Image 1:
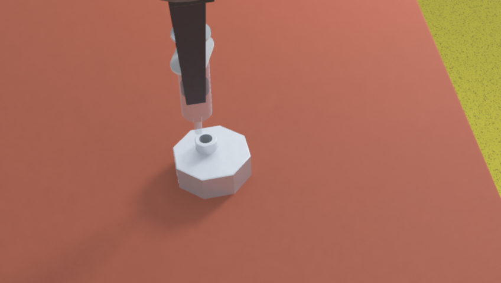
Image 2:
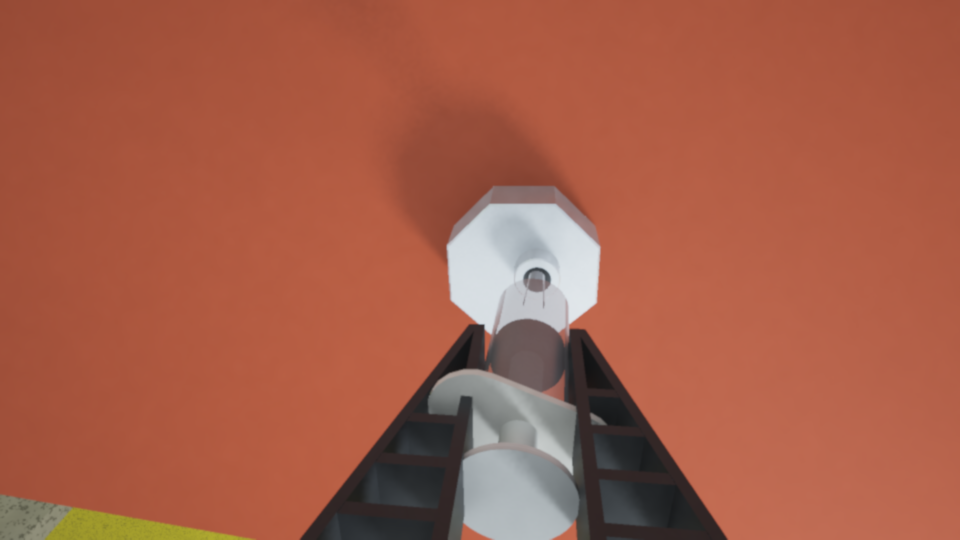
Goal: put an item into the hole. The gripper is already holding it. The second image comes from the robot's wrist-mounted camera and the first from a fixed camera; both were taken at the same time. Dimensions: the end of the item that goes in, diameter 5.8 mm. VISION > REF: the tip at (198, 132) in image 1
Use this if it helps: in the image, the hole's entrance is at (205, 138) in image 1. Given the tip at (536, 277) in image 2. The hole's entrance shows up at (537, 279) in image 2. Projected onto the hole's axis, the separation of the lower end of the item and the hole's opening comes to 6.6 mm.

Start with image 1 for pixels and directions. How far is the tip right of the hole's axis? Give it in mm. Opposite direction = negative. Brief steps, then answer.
Tip at (198, 132), hole at (205, 138)
Gap along the axis ≈ 6.6 mm
Pushed straight in, it lands at (199, 139)
Its miss has a component of 6.4 px left
Scale that way ≈ 1.56 px/mm
Offset = 6.4 / 1.56 = 4.1 mm
=> -4.1
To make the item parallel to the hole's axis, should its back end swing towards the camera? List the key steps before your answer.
If it were straight, the item would be seen about 48° from end-on
It's seen about 45° from end-on
Its back end leans 48 - 45 = 3° towards the camera, so its tip points away from the camera
=> No
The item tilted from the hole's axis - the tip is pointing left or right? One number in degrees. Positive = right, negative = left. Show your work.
Tip at (198, 132)
20 mm back along its center line: (196, 109)
If it were straight, that would be at (195, 108)
The difference has a component of 0.7 px right
At about 1.63 px/mm, that's 0.7 / 1.63 = 0.4 mm
Its back end leans asin(0.4 / 20) = 1° that way, so its tip points left
=> -1
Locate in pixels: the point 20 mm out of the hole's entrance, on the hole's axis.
(203, 115)
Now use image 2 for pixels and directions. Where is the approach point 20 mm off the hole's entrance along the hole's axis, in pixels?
(536, 313)
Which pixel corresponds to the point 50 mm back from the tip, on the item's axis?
(524, 388)
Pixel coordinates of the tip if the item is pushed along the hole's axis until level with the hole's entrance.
(536, 267)
